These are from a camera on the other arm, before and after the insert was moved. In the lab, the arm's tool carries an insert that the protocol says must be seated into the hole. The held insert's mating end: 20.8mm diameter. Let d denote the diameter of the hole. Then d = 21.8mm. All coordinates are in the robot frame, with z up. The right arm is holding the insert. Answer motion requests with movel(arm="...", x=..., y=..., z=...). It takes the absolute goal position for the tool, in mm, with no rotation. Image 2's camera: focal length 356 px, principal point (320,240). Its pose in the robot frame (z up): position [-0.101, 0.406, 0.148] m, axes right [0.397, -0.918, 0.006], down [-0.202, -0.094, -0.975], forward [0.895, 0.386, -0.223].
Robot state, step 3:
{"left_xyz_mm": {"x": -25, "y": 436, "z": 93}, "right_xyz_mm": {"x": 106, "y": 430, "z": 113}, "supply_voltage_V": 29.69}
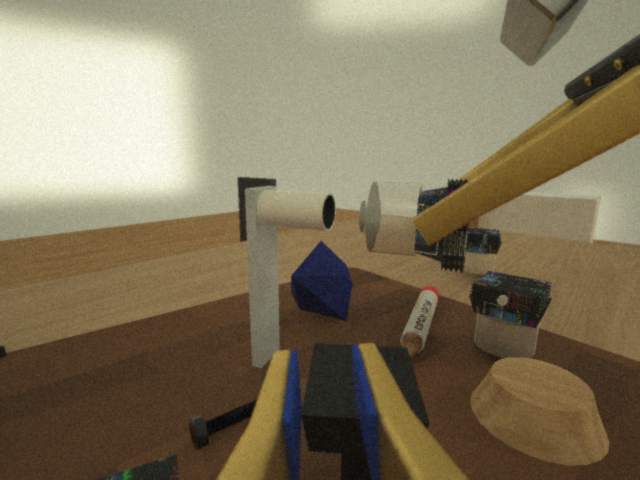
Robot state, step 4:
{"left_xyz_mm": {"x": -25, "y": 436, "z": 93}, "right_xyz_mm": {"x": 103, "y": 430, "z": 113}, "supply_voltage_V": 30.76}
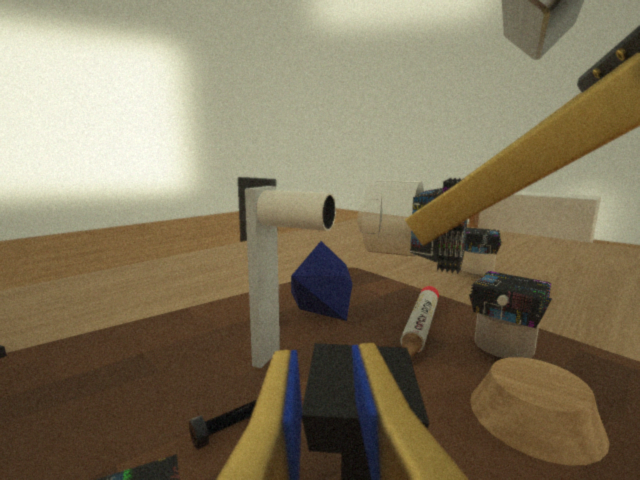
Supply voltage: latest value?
30.76 V
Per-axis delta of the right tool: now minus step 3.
{"x": -3, "y": 0, "z": 0}
